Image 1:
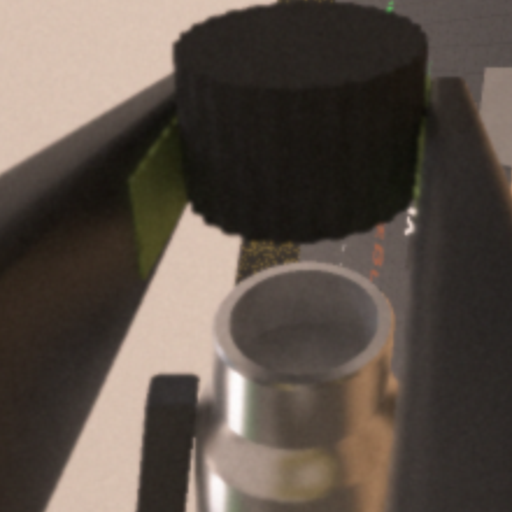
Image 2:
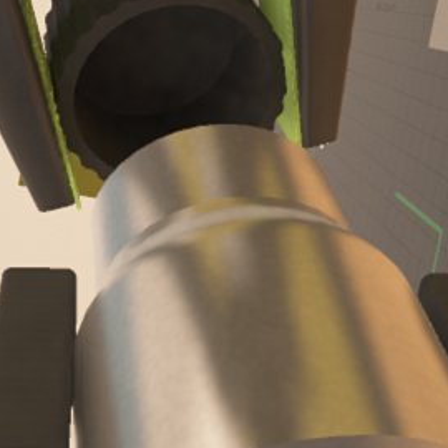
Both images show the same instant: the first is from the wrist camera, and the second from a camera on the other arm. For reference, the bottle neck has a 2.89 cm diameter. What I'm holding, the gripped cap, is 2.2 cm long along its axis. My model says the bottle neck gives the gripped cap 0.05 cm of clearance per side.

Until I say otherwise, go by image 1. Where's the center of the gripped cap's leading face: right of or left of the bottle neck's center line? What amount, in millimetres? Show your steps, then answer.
Leading end at (308,177), bottle neck at (305,317)
Gap along the axis ≈ 26.3 mm
Pushed straight on, it lands at (302,316)
Its miss has a component of 3.0 px left
Scale that way ≈ 6.31 px/mm
Offset = 3.0 / 6.31 = 0.5 mm
Answer: Left, 0.5 mm

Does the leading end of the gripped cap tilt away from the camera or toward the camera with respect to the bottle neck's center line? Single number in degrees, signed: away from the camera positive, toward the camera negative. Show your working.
Leading end at (308,177)
20 mm back along its center line: (303,52)
If it were straight, that would be at (313,55)
The difference has a component of 3.5 px away from the camera
At about 2.97 px/mm, that's 3.5 / 2.97 = 1.2 mm
Its back end leans asin(1.2 / 20) = 3° that way, so its leading end points toward the camera
Answer: -3

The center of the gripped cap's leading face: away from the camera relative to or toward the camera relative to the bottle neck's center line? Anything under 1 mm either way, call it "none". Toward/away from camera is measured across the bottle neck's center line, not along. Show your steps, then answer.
Image 1: leading end at (308,177), bottle neck at (305,317)
Image 2: leading end at (174,97), bottle neck at (209,218)
Let g be the gap along the axis, d the offset away from image 1's camera, and s the offset to the right in image 1
s ≈ -0.5 mm
In image 1 it looks 19.8 mm out along the axis: 0.75 g + 0.67 d = 19.8
In image 2 it looks 18.2 mm out along the axis: 0.7 g - 0.7 d - 0.16 s = 18.2
Solving: g = 26.2 mm, d = 0.3 mm
Answer: none

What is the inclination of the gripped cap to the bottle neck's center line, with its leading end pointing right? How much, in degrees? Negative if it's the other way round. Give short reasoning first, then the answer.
Leading end at (308,177)
20 mm back along its center line: (303,52)
If it were straight, that would be at (313,55)
The difference has a component of 10.0 px left
At about 7.2 px/mm, that's 10.0 / 7.2 = 1.4 mm
Its back end leans asin(1.4 / 20) = 4° that way, so its leading end points right
Answer: 4
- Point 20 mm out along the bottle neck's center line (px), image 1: (309,213)
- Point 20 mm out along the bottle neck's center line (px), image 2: (183,120)
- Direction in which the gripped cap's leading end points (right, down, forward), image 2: [0.15, 0.48, -0.86]
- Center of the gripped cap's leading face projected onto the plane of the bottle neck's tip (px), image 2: (205,221)
